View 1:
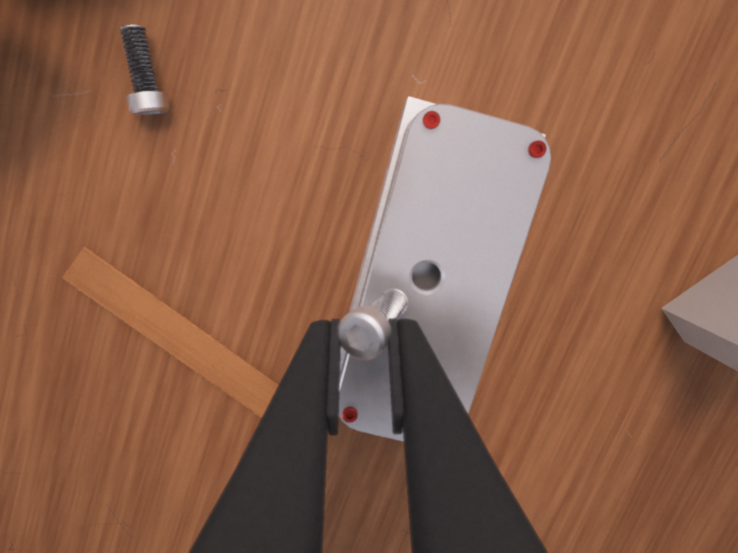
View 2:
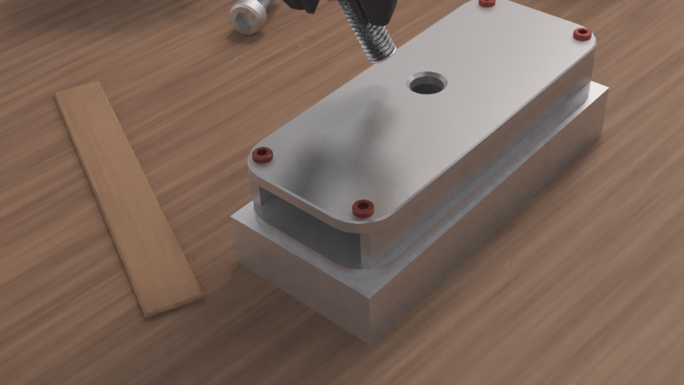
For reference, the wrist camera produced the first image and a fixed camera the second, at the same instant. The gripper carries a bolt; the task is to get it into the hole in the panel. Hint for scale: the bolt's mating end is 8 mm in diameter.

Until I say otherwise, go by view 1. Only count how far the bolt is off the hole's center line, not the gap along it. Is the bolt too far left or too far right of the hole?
left
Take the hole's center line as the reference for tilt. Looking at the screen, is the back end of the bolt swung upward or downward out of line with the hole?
downward
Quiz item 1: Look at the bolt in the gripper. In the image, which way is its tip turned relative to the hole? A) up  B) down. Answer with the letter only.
A
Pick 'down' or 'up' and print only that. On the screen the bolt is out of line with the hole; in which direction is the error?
down
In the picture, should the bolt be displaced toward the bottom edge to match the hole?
No
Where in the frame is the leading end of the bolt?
(395, 301)
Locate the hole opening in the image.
(427, 277)
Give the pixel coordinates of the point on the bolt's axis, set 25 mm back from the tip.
(360, 336)
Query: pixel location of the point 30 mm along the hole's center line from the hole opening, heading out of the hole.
(442, 304)
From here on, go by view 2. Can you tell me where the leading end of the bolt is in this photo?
(382, 55)
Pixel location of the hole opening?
(426, 82)
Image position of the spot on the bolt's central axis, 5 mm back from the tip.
(374, 38)
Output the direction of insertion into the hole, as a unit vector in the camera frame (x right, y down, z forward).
[0.05, 0.77, 0.64]
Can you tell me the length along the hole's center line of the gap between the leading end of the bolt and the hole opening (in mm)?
8.8 mm
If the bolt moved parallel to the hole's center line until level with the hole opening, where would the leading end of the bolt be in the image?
(383, 84)
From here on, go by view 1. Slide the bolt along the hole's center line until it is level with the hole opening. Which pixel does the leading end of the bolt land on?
(393, 293)
